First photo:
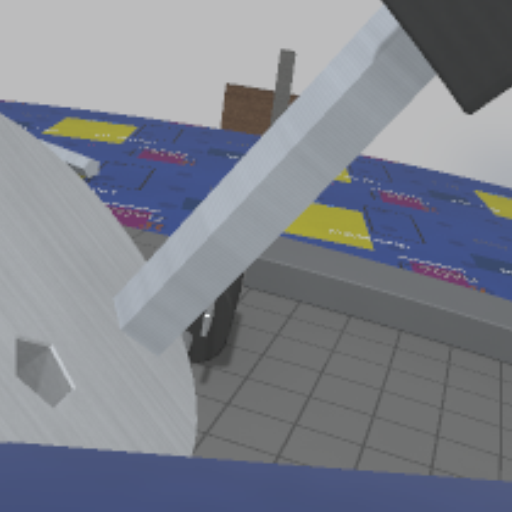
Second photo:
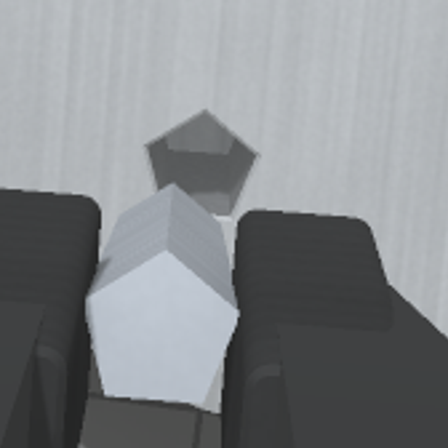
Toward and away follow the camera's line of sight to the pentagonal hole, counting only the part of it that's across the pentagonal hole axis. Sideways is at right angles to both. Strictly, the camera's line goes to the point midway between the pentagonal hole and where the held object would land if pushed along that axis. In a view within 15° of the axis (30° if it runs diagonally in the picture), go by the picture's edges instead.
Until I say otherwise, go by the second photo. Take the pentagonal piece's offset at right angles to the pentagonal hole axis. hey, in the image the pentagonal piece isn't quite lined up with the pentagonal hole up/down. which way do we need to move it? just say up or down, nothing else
up

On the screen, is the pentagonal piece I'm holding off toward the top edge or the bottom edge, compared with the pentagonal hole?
bottom

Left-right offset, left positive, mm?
3.2 mm

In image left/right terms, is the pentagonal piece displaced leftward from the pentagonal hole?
Yes

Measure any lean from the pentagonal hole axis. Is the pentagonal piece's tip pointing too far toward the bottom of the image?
Yes

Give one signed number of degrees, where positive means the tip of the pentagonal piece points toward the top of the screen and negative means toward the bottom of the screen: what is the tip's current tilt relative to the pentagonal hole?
-9.9
